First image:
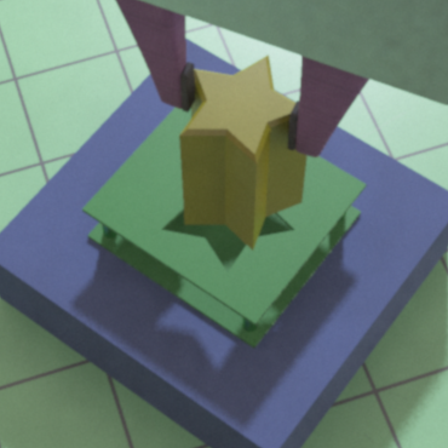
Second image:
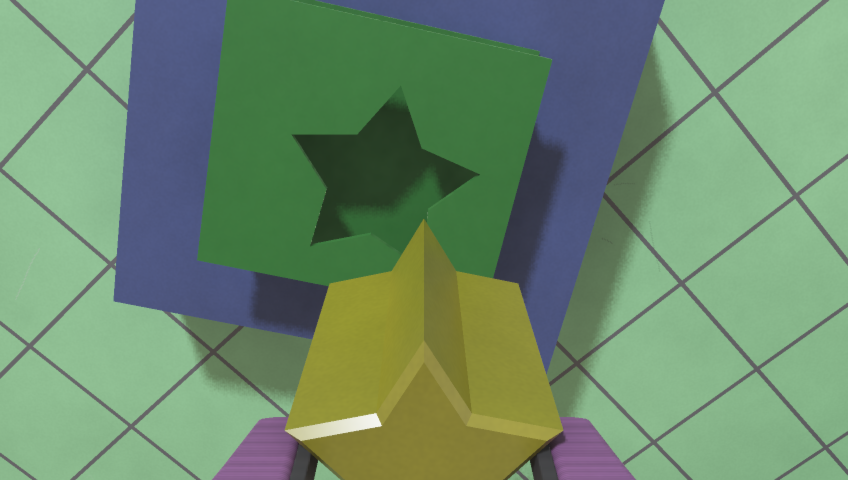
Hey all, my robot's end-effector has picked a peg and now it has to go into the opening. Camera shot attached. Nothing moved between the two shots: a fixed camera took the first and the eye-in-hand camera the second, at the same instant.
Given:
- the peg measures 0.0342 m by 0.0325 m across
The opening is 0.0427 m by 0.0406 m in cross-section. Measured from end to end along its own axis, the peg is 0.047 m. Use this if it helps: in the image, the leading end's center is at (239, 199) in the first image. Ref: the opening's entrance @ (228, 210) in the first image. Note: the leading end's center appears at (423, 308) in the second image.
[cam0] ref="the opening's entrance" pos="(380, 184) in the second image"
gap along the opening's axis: 35 mm
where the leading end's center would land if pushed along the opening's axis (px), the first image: (238, 256)
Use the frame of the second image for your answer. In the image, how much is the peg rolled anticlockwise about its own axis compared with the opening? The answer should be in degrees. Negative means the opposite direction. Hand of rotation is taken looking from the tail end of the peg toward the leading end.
12
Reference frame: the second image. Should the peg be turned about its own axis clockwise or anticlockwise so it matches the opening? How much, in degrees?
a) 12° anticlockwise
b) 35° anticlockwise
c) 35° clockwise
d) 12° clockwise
d
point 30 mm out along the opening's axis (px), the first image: (228, 159)
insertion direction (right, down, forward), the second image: [0.00, -0.35, 0.94]
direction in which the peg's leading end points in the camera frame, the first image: [0.03, 0.48, 0.87]
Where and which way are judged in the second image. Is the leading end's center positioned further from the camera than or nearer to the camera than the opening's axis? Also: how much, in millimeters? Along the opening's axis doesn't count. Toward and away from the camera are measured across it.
13 mm further
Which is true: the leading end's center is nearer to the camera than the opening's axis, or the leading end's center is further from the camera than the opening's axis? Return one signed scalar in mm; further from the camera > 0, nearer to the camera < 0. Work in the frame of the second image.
13
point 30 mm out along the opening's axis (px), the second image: (371, 228)
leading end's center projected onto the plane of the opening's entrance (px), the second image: (423, 242)
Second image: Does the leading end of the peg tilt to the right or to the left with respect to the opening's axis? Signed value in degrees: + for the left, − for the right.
0
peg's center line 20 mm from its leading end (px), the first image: (240, 161)
